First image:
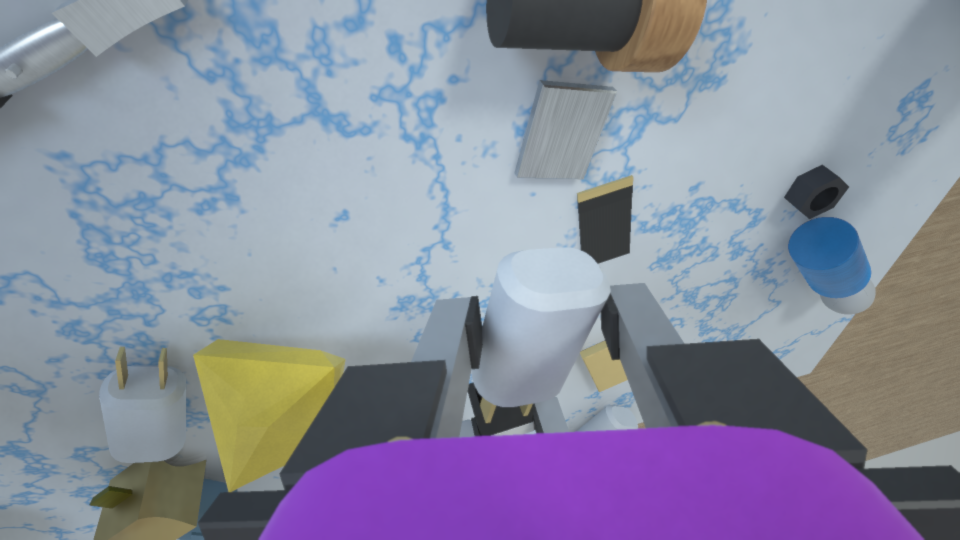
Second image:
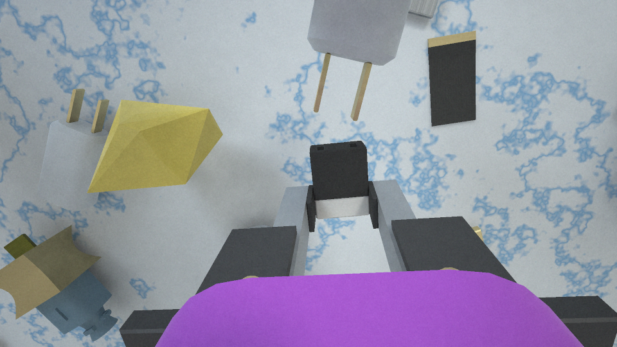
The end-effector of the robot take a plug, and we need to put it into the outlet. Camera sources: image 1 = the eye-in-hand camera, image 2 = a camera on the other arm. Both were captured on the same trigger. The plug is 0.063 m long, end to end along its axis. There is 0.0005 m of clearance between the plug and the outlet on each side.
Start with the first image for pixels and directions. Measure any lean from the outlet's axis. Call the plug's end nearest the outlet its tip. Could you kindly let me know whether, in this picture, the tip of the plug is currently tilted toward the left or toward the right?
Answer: The tip is tilted toward the left.
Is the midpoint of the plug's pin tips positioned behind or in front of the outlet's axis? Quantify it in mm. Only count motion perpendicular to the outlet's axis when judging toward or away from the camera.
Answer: 15.2 mm in front
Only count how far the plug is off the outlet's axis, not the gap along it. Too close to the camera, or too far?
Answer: Too close.
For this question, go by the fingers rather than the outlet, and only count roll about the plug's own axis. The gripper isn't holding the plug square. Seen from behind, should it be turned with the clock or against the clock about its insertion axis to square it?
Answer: It should be turned with the clock.
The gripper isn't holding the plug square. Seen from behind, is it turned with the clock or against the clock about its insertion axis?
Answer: It's turned against the clock.
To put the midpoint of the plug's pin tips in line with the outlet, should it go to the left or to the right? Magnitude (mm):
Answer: 0.5 mm left
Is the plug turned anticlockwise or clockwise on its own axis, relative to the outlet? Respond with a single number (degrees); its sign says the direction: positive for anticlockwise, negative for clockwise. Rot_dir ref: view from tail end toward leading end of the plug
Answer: 1.2
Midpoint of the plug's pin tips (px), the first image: (503, 410)
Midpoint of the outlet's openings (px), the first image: (497, 390)
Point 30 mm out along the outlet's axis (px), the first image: (486, 343)
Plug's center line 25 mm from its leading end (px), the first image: (520, 365)
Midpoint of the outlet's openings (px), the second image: (336, 146)
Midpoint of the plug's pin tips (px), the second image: (334, 115)
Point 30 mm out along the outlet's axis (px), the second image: (330, 64)
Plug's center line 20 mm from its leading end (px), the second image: (350, 51)
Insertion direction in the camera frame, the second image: [0.10, 0.95, 0.29]
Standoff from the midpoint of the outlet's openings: 13.6 mm
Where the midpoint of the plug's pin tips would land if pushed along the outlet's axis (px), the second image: (337, 155)
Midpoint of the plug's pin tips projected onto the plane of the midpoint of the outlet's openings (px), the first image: (508, 429)
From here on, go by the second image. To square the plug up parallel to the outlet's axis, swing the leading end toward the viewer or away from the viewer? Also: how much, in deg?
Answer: 0.3° toward
